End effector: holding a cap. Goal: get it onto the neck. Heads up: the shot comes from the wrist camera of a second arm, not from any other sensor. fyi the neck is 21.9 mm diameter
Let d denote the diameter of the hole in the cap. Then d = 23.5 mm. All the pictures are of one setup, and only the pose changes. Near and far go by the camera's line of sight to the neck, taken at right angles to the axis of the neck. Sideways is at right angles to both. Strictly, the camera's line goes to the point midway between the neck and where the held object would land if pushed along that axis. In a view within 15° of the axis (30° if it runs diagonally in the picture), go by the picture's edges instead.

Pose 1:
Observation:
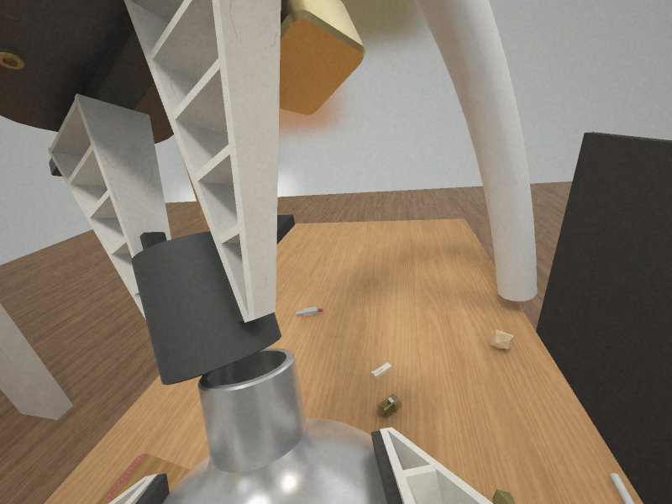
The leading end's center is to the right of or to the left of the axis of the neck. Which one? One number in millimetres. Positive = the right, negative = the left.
-4.3
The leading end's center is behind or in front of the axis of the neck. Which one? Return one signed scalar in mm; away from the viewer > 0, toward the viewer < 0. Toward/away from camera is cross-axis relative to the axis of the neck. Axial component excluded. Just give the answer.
+2.5
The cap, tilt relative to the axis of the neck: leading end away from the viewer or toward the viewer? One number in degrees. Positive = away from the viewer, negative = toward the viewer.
-9
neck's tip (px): [248, 365]
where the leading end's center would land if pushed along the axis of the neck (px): [228, 368]
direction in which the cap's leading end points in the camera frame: [0.32, 0.94, -0.12]
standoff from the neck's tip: 2.6 mm

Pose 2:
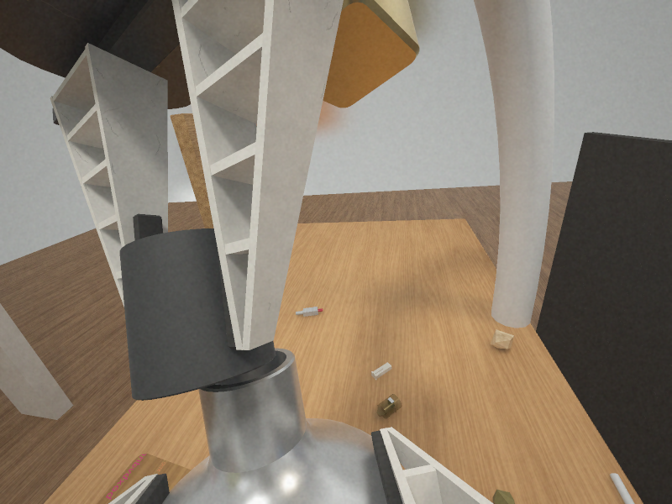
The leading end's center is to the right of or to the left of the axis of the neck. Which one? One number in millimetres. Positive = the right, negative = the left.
-7.7
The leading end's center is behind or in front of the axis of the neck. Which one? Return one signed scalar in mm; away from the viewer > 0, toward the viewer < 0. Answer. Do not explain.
-4.9
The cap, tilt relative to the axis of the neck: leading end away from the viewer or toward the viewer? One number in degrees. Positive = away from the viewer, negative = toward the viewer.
-10
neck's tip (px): [248, 365]
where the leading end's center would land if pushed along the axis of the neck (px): [213, 384]
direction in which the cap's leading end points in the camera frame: [0.22, 0.96, -0.18]
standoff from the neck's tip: 2.3 mm
